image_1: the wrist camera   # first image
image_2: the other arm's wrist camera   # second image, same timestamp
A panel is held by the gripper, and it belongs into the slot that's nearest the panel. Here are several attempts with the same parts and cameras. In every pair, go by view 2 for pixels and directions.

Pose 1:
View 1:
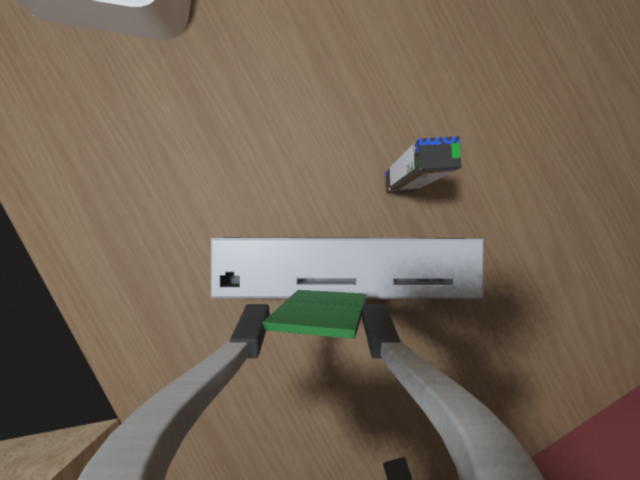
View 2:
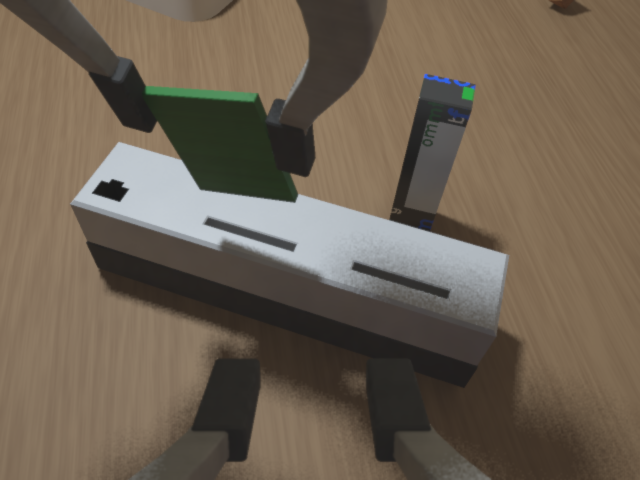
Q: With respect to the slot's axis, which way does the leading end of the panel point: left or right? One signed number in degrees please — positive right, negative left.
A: 15.4
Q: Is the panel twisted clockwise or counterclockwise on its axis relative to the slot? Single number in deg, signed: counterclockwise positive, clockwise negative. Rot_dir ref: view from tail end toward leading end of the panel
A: 0.2
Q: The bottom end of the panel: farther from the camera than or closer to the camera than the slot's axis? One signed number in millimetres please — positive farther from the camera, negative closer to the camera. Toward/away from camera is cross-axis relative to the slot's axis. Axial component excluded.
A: -3

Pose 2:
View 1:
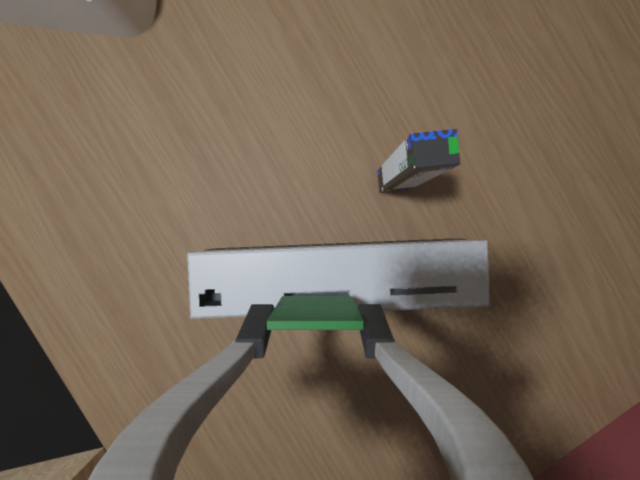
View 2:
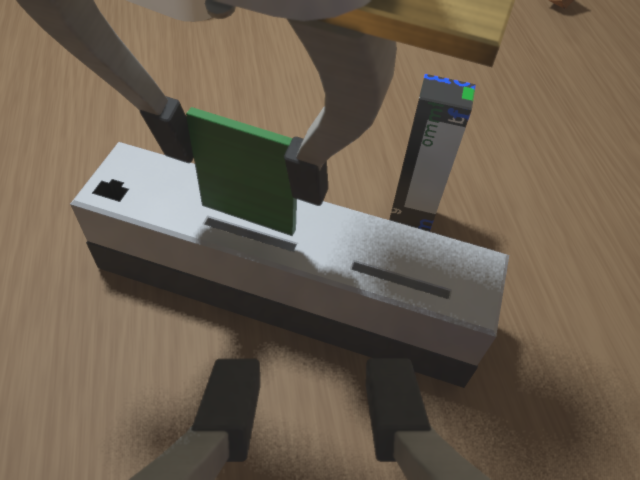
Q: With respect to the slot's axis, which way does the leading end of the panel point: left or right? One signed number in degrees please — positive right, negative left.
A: 0.0
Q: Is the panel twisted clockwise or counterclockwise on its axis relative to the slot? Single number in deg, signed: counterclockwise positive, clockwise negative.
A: -2.4
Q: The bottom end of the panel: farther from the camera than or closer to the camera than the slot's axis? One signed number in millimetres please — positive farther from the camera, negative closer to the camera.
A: 0
